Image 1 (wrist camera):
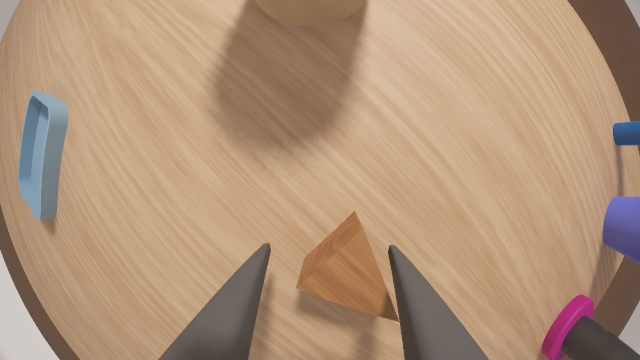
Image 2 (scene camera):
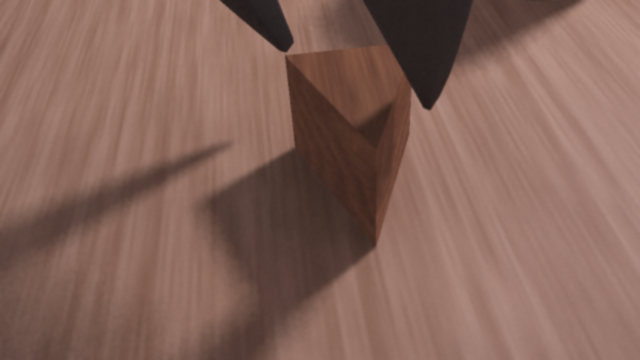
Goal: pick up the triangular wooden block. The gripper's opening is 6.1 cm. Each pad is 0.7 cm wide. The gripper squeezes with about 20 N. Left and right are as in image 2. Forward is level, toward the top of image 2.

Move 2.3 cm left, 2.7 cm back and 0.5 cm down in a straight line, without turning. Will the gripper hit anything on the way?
Yes
